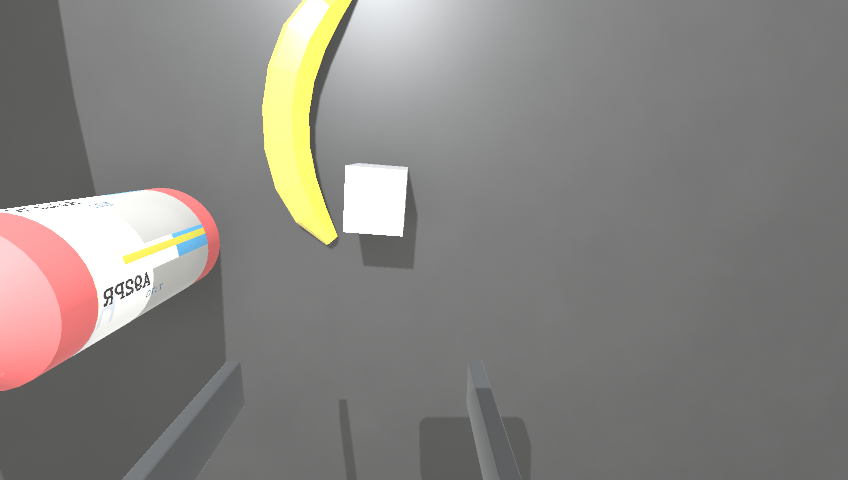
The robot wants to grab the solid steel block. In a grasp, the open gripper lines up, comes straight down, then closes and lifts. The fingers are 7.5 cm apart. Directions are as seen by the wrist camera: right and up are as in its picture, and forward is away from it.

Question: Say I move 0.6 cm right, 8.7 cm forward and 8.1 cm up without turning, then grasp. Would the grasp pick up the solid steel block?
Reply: Yes
